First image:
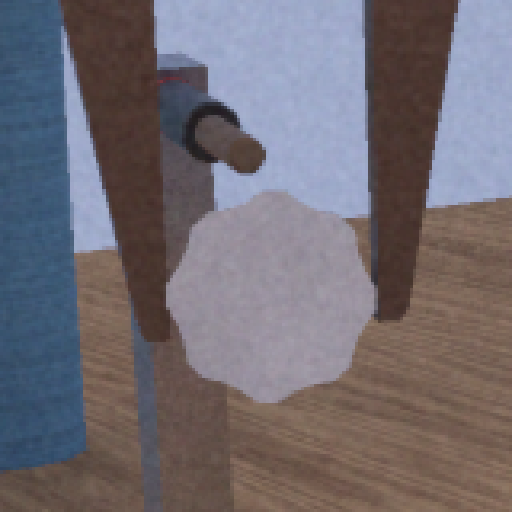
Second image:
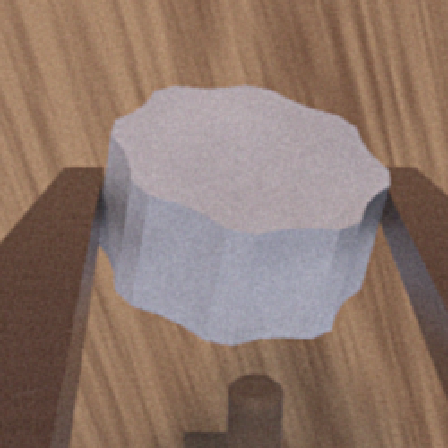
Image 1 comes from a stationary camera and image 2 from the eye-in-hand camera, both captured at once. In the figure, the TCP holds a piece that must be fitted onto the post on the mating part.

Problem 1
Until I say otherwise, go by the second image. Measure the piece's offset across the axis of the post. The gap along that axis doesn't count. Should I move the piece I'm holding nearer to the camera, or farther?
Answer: I should move it nearer.
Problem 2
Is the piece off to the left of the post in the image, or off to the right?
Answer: It's off to the left.
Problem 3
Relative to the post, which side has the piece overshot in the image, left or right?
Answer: Left
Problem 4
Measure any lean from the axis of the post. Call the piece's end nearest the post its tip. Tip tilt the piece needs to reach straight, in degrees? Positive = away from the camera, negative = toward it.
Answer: -6°
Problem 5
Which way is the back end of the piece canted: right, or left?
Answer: It's canted right.
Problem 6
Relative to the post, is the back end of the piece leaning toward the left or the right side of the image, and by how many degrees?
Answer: Toward the right side, 9 degrees
